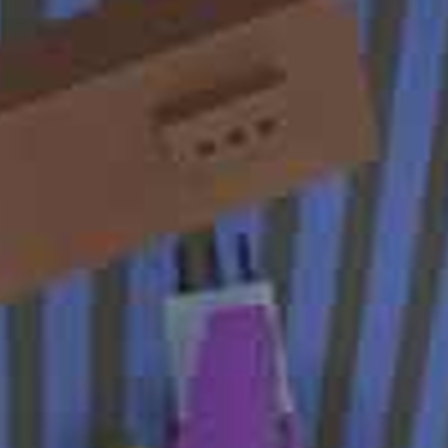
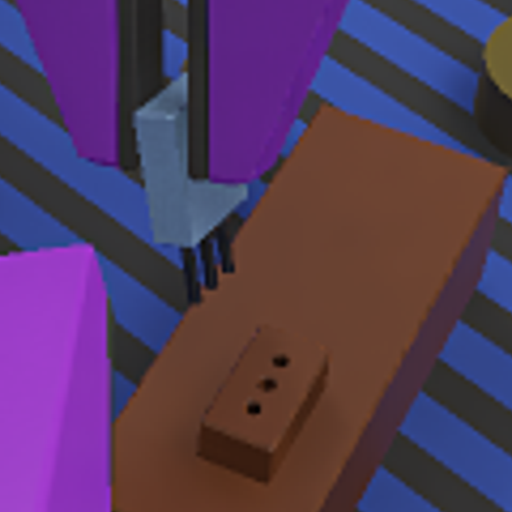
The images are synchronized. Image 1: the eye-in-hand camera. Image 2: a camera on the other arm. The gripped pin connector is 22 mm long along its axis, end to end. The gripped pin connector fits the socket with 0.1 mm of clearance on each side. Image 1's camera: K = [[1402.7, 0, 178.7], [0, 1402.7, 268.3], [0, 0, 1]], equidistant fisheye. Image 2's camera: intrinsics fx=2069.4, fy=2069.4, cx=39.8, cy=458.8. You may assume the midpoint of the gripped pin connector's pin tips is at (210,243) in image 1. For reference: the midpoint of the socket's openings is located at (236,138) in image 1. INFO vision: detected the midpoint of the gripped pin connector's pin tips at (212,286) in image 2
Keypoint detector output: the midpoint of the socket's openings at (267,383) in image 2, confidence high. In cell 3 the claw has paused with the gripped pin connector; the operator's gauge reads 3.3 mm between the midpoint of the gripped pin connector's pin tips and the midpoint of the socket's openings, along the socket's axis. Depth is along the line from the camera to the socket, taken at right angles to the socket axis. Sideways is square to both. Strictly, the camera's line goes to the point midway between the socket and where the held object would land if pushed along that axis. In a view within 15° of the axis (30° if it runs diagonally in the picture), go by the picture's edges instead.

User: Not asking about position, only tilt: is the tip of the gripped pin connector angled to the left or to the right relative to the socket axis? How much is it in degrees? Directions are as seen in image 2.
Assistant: right, 13°
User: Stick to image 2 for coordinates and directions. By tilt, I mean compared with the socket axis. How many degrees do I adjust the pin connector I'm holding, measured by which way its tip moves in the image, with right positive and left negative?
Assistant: -13°
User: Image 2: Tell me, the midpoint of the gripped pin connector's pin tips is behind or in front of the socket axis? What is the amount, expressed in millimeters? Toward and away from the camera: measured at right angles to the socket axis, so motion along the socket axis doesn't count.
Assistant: behind, 9 mm
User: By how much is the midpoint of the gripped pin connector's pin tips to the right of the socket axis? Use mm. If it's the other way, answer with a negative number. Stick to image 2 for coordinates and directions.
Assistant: -7
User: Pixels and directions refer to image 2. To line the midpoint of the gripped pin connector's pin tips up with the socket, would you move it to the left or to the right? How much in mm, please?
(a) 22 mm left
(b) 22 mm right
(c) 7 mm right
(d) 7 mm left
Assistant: c
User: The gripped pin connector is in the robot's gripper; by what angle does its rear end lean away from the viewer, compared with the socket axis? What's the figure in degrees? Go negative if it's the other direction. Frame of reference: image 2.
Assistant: +20
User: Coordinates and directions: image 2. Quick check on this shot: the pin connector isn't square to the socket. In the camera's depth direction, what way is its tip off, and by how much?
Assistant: Toward the camera, 20°
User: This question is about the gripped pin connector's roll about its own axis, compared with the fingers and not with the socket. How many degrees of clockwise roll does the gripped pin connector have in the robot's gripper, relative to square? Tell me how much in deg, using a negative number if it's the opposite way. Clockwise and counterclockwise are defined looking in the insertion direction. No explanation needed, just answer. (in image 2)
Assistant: +4
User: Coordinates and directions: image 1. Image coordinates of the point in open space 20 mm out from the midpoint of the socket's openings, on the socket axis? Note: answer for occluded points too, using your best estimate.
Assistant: (296,230)
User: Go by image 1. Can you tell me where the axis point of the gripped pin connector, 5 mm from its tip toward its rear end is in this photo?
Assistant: (216,280)
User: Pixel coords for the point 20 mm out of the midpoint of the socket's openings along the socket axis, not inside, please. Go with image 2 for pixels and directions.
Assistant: (285,248)
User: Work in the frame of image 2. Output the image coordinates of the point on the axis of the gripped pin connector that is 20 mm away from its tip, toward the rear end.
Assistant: (184,107)
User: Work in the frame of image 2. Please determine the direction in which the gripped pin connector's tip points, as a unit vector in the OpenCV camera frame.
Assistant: [0.18, 0.84, 0.51]
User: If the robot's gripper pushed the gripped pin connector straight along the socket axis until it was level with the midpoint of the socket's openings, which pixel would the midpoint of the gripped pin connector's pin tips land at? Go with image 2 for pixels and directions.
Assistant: (210,307)
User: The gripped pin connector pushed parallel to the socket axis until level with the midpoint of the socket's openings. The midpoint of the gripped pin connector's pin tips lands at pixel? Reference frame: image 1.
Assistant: (202,228)
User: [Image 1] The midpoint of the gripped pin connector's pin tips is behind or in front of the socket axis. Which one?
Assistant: behind
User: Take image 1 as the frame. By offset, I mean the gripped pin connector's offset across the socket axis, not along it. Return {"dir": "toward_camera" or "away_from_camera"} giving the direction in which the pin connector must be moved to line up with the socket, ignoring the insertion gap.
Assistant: {"dir": "toward_camera"}
